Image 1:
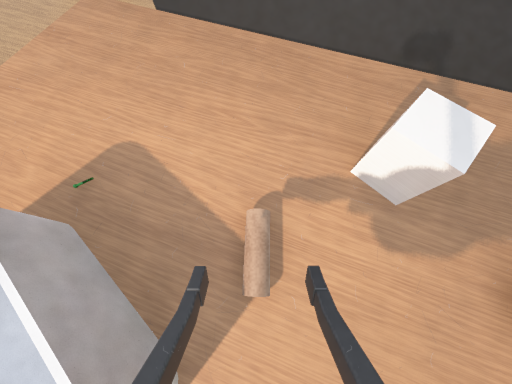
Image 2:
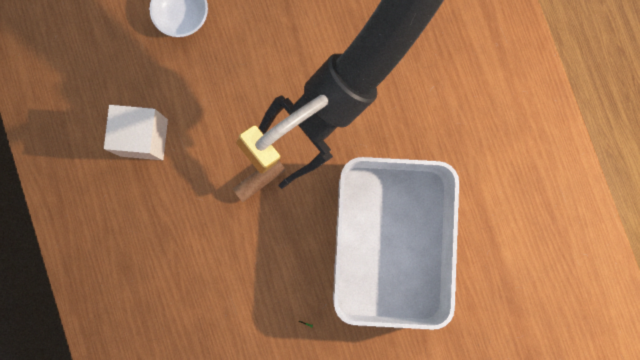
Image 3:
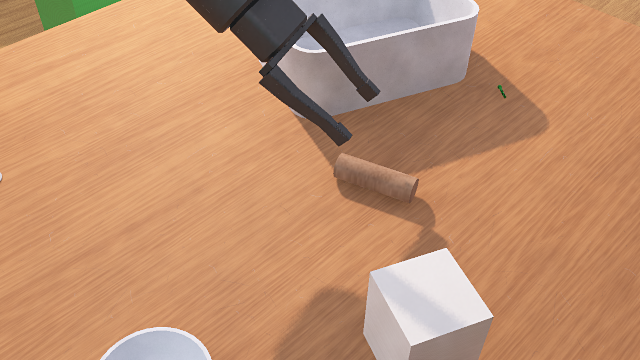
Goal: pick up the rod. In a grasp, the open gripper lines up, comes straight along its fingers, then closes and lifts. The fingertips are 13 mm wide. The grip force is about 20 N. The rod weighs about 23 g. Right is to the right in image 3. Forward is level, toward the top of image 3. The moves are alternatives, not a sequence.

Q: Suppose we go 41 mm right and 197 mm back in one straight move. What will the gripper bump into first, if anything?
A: The plastic block

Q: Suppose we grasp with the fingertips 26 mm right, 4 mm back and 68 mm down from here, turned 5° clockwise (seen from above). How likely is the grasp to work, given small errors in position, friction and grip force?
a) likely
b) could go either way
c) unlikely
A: a

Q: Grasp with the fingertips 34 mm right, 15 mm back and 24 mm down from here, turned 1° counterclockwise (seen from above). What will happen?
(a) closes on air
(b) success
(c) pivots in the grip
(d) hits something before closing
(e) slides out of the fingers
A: a

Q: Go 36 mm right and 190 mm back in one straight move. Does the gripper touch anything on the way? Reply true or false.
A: true

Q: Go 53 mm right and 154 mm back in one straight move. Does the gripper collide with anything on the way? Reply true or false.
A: true

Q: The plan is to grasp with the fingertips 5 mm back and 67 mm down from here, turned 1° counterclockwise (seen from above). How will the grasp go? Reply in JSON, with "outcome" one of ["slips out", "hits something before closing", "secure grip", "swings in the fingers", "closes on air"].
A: {"outcome": "secure grip"}

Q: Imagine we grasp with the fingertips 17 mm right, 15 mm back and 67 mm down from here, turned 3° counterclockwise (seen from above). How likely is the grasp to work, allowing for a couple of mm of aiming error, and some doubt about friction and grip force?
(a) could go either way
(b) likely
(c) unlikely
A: b

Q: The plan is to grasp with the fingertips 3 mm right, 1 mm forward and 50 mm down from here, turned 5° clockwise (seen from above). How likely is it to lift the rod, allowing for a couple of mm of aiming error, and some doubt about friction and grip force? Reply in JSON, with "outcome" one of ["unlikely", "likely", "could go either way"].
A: {"outcome": "unlikely"}

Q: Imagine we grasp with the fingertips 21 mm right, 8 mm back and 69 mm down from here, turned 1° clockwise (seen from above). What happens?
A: It's held firmly, and lifts cleanly.

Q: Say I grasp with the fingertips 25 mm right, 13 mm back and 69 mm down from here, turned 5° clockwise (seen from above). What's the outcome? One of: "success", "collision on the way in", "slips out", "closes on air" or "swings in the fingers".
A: success

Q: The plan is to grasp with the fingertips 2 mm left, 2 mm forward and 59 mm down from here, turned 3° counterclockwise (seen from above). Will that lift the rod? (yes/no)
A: yes
